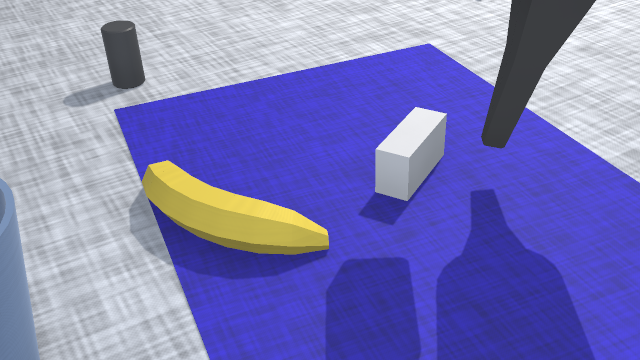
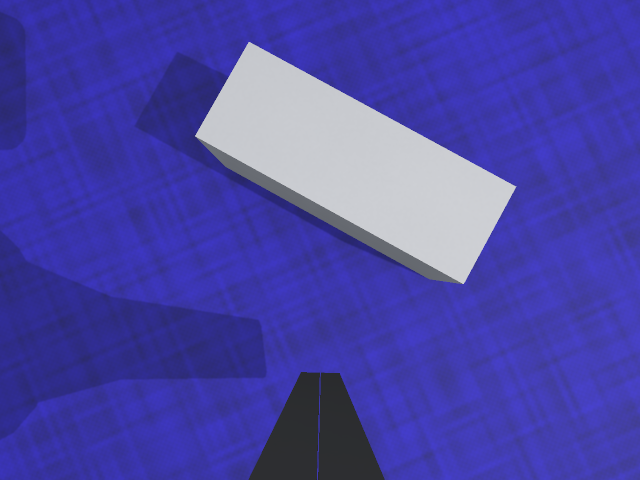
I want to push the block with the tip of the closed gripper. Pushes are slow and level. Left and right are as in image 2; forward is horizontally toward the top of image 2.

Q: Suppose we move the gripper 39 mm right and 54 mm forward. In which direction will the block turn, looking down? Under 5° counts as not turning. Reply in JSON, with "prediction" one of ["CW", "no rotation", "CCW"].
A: {"prediction": "CCW"}

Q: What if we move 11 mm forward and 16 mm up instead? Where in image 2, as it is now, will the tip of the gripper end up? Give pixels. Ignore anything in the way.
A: (318, 360)
